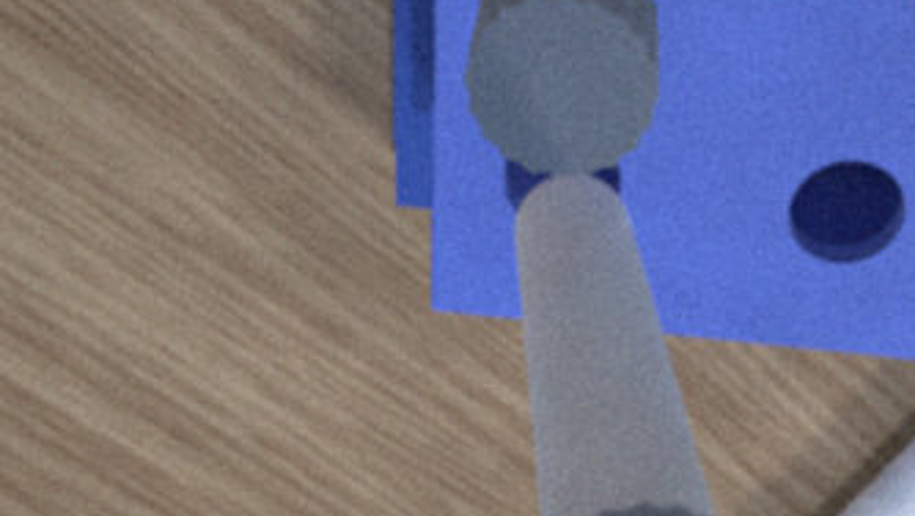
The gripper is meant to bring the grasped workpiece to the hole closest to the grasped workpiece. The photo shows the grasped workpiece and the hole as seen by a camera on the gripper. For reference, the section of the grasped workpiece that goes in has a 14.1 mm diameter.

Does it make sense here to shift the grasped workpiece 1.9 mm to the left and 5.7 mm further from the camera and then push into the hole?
No. Swing the grasped workpiece's tail end 5° to the left and 12° further from the camera, pivoting on its tip. Then make that move, and push it straight in.
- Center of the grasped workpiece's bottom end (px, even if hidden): [572, 228]
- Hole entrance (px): [561, 182]
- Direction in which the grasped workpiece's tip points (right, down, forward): [-0.12, -0.53, 0.84]
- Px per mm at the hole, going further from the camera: 6.6
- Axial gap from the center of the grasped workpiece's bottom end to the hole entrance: 20.8 mm
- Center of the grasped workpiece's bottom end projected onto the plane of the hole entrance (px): [579, 145]
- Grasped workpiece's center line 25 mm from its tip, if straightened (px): [561, 348]
